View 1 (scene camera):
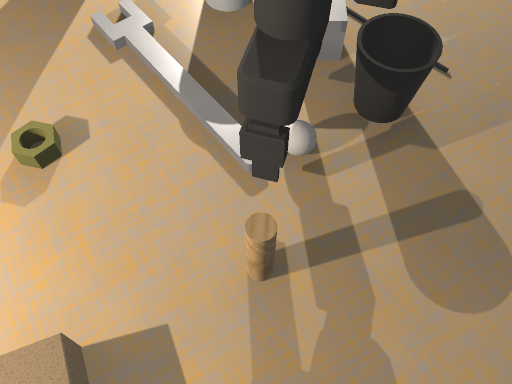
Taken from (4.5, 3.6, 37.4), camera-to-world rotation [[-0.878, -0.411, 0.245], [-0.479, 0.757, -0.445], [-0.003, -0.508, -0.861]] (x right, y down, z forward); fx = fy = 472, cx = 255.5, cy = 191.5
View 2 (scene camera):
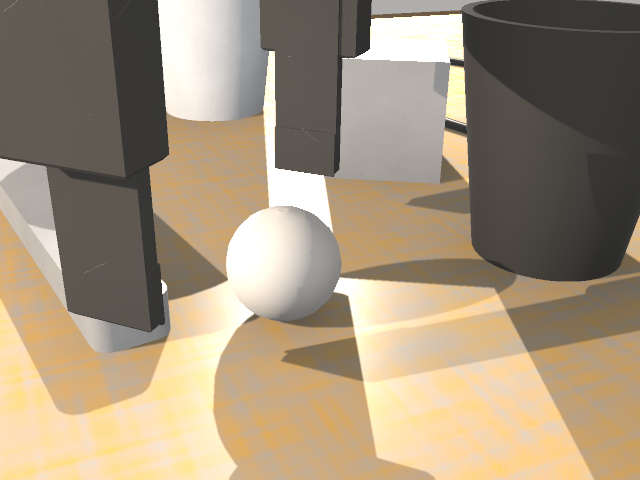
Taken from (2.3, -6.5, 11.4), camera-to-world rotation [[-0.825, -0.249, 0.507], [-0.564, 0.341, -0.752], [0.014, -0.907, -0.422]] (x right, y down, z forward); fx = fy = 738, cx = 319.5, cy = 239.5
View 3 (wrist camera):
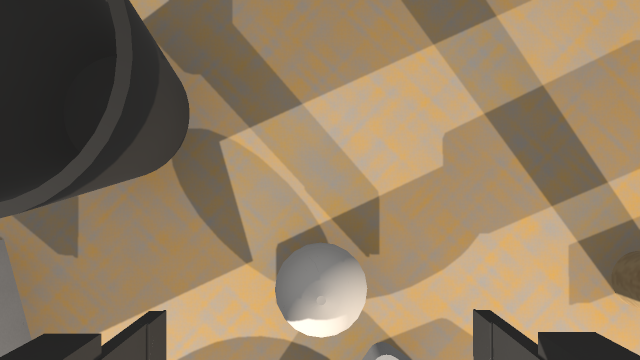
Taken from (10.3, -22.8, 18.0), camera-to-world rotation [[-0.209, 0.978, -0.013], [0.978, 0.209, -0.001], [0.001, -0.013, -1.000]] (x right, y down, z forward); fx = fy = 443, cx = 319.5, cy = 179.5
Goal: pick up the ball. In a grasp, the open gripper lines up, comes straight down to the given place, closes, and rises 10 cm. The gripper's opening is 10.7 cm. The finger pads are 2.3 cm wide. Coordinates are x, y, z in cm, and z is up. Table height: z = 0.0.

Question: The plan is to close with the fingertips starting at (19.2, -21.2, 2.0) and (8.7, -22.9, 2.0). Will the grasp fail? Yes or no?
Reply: No
